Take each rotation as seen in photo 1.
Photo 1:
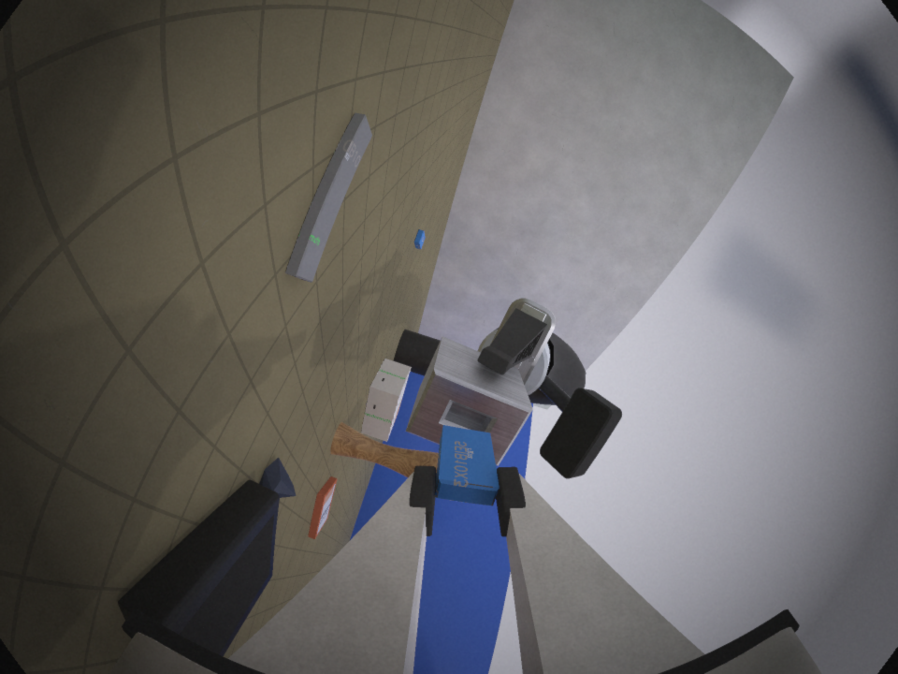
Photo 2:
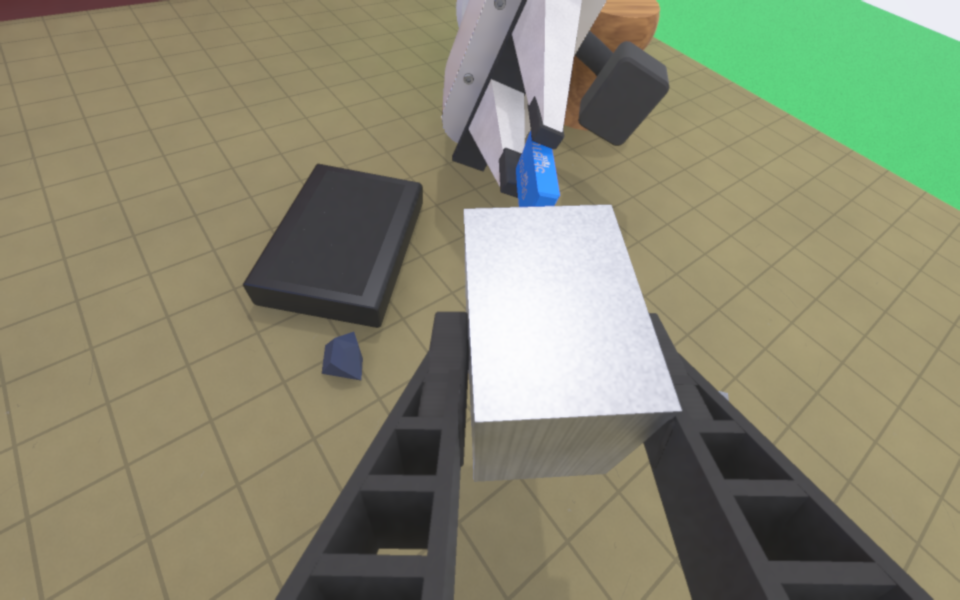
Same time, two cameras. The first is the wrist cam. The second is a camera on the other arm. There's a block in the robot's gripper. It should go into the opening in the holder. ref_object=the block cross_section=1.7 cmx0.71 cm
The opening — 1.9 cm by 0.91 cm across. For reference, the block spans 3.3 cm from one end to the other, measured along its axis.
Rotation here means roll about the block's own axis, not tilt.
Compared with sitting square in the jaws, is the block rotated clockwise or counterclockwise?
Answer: clockwise
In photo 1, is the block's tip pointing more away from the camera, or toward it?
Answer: away
